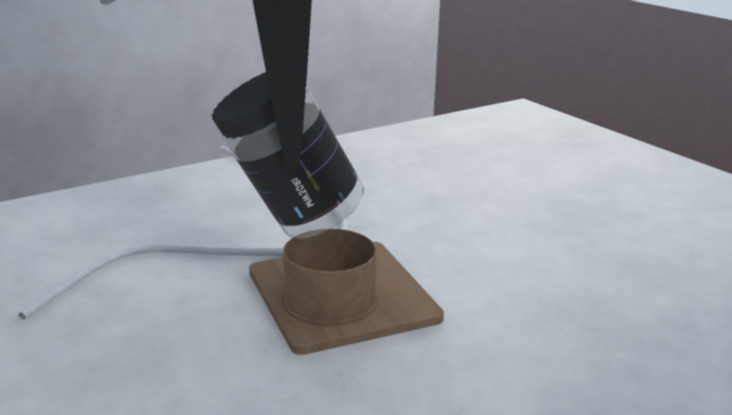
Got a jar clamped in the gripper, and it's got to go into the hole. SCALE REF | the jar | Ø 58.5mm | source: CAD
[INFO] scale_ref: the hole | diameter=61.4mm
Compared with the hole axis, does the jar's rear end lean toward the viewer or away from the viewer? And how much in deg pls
toward, 6 degrees

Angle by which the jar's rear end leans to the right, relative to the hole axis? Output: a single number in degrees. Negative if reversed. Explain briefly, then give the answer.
Lower end at (324, 209)
50 mm back along its center line: (285, 146)
If it were straight, that would be at (323, 134)
The difference has a component of 38.3 px to the left
At about 1.65 px/mm, that's 38.3 / 1.65 = 23.2 mm
Its rear end leans asin(23.2 / 50) = 28° that way, so its lower end points to the right
Answer: -28

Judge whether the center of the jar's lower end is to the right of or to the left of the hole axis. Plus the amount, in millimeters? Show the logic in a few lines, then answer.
Lower end at (324, 209), hole at (330, 249)
Gap along the axis ≈ 39.4 mm
Pushed straight in, it lands at (324, 263)
Its miss has a component of 5.4 px to the left
Scale that way ≈ 1.5 px/mm
Offset = 5.4 / 1.5 = 3.6 mm
Answer: left, 3.6 mm

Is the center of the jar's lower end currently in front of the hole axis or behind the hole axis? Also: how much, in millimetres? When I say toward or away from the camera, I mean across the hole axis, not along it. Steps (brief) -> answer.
Lower end at (324, 209), hole at (330, 249)
Gap along the axis ≈ 39.4 mm
Pushed straight in, it lands at (324, 263)
Its miss has a component of 14.6 px toward the viewer
Scale that way ≈ 0.71 px/mm
Offset = 14.6 / 0.71 = 20.6 mm
Answer: in front, 20.6 mm

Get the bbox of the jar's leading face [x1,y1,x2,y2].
[287, 182, 362, 238]

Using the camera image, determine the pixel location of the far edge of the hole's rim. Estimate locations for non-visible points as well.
(329, 229)

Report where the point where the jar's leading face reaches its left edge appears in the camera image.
(286, 226)

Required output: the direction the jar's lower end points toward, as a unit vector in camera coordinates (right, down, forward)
[0.44, 0.76, 0.48]

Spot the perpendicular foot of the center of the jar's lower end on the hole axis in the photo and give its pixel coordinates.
(329, 196)
